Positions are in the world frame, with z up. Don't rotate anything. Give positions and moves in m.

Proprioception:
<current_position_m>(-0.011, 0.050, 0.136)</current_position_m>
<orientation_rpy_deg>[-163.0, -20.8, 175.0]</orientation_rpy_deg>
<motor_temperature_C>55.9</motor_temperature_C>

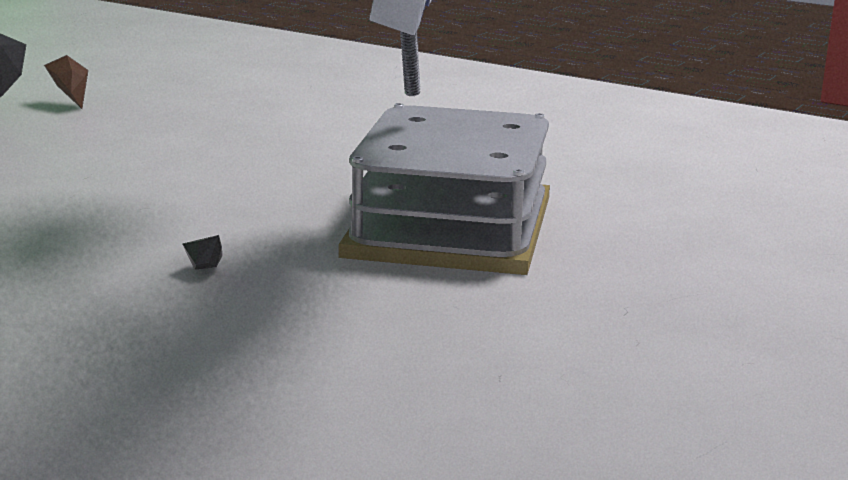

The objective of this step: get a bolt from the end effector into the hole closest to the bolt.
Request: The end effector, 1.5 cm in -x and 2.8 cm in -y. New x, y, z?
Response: (-0.026, 0.022, 0.136)
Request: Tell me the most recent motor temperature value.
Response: 55.9 C
